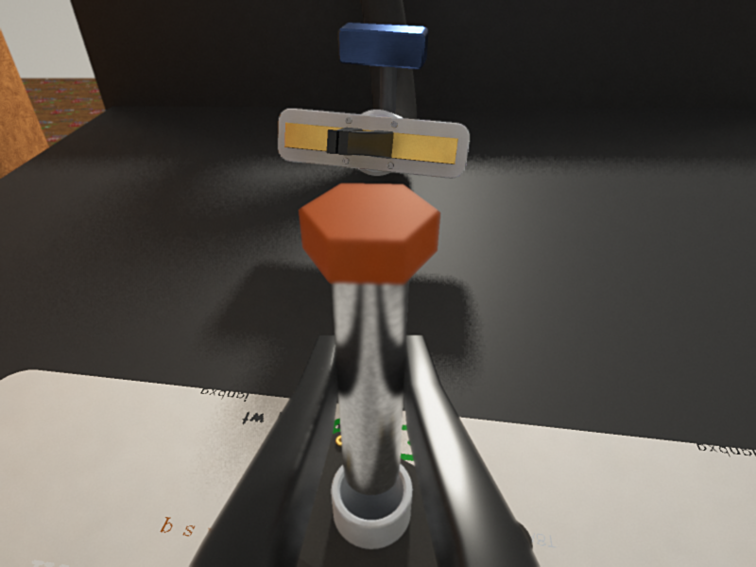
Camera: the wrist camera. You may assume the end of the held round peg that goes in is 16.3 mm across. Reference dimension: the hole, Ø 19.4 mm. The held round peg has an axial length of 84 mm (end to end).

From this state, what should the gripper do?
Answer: It's lined up and straight, so guide it straight in.
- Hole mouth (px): (371, 487)
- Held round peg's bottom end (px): (371, 468)
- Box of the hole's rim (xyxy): [339, 459, 403, 518]
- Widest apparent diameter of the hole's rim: 64 px
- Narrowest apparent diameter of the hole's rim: 59 px
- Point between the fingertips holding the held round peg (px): (371, 357)
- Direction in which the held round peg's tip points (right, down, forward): [0.00, 0.81, 0.59]
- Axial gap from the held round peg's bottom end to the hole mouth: 9.4 mm
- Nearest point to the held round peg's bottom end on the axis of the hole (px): (371, 469)
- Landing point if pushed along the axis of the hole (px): (371, 487)
